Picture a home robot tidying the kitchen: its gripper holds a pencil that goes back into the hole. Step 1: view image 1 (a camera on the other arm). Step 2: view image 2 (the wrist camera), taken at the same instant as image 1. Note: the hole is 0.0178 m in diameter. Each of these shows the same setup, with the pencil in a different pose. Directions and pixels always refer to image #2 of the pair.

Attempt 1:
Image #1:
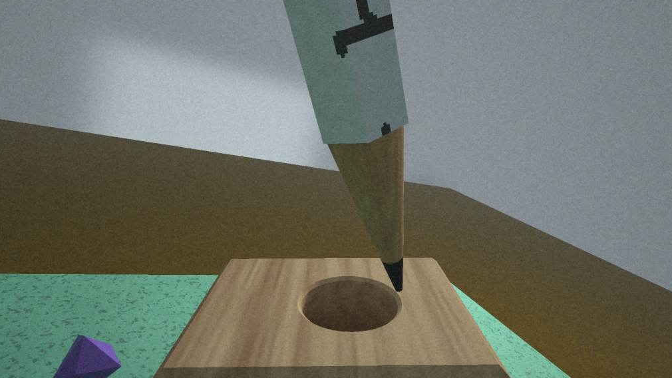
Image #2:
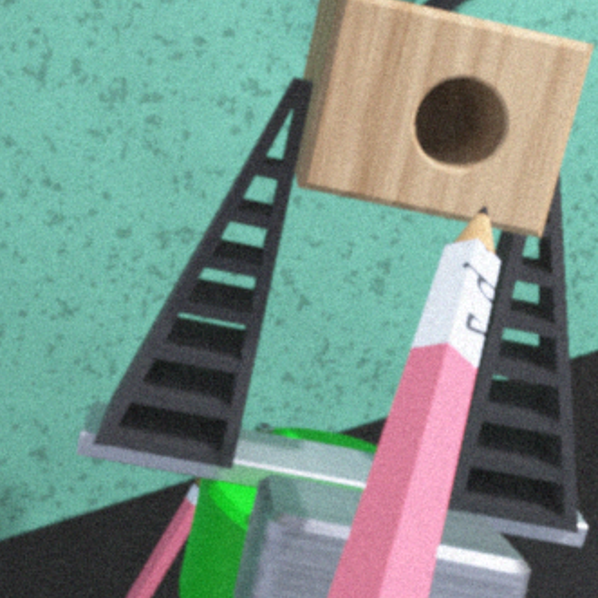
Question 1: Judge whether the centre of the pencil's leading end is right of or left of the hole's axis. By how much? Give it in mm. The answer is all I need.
right, 3 mm
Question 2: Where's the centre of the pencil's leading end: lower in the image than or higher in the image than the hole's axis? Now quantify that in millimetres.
lower, 15 mm
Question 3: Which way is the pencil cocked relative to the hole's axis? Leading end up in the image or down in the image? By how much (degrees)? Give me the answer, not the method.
up, 12°
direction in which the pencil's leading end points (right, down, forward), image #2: [0.26, -0.41, 0.87]

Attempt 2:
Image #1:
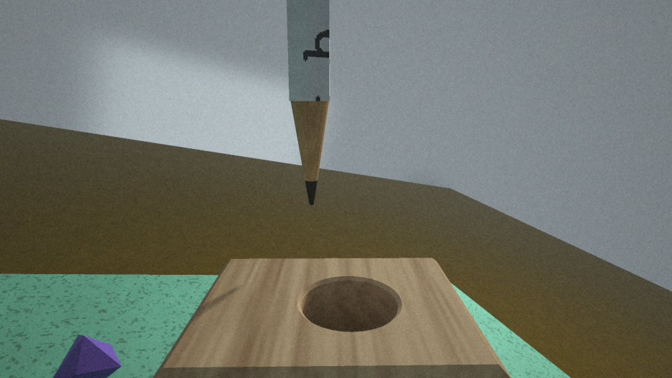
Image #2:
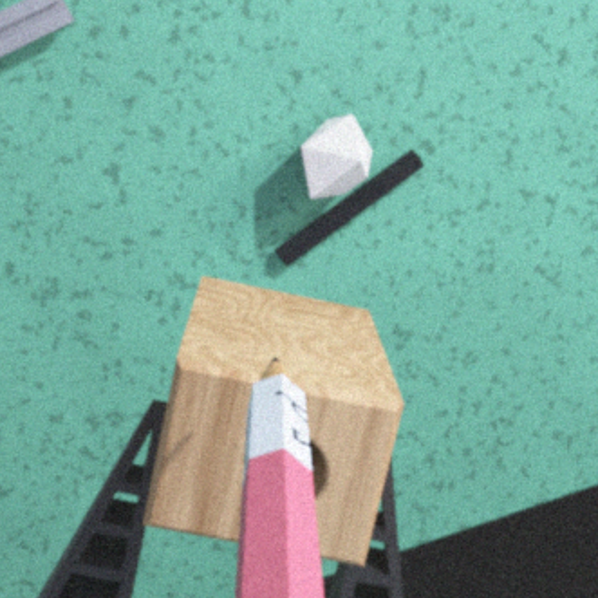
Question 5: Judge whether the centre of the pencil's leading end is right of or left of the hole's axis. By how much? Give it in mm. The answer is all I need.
left, 2 mm
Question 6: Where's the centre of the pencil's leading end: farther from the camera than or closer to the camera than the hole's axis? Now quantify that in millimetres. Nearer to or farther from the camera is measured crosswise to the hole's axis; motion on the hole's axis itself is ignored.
closer, 29 mm
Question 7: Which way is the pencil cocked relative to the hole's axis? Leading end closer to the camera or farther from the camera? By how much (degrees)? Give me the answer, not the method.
0°
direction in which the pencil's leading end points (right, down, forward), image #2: [-0.03, -0.19, 0.98]
